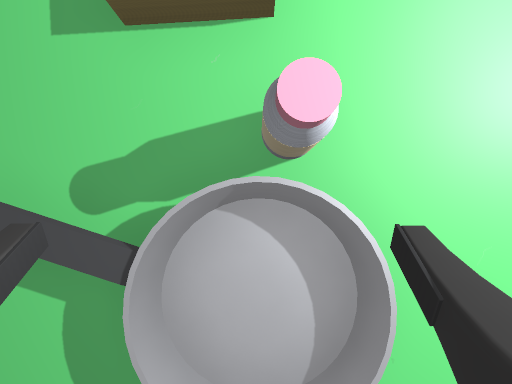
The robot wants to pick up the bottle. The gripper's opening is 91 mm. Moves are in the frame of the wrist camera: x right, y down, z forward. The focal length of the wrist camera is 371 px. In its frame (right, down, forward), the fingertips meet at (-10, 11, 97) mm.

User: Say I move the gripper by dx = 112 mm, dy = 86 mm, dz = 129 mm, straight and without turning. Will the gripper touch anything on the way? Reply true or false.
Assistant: false
